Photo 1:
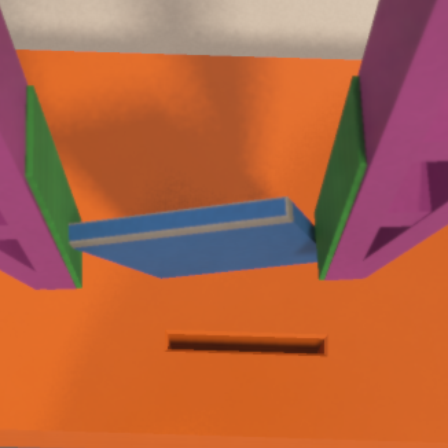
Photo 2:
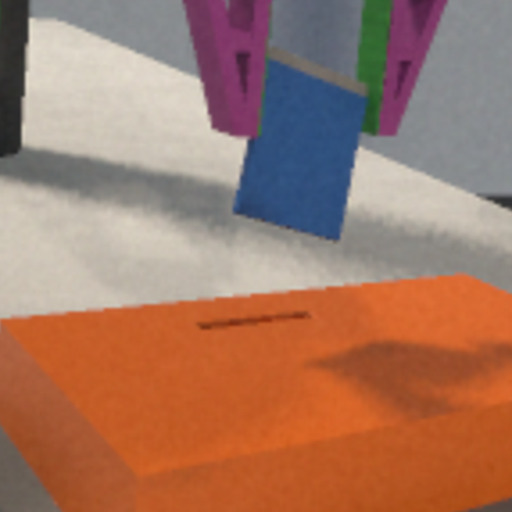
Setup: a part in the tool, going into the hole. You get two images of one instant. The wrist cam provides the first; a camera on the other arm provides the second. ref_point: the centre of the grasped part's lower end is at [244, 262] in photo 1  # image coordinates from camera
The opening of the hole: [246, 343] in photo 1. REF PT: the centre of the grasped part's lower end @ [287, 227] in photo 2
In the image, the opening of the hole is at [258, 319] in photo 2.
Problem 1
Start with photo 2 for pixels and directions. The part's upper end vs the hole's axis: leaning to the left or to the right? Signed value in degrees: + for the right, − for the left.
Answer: 6
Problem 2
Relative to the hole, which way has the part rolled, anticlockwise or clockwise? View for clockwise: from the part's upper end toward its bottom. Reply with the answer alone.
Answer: anticlockwise
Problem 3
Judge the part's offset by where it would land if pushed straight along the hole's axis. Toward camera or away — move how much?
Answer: 4.4 mm away from the camera.
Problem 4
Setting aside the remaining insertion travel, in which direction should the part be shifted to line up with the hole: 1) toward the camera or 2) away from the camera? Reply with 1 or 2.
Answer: 2
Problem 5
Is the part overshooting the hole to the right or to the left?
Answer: right
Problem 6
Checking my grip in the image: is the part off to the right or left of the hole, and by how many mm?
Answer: Right, 3.9 mm
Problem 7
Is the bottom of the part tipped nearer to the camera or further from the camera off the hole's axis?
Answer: nearer
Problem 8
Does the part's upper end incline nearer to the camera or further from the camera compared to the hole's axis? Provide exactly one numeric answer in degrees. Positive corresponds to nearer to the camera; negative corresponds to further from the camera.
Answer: -19
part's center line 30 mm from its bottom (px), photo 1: [176, 224]
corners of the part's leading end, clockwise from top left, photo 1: [160, 263], [332, 245], [333, 260], [161, 278]
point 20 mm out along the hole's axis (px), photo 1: [252, 302]
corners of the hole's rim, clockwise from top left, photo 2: [197, 324], [308, 311], [315, 315], [203, 328]
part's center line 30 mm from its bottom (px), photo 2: [318, 76]
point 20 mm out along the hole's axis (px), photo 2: [267, 219]
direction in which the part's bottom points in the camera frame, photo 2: [-0.18, 0.96, -0.22]
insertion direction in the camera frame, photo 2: [-0.11, 0.99, 0.13]
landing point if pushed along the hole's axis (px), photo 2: [277, 328]
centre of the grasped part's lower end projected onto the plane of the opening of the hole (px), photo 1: [240, 307]
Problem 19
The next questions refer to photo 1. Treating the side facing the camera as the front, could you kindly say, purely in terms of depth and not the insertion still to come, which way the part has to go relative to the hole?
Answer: Toward the front
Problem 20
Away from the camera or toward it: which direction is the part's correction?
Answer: Toward the camera.
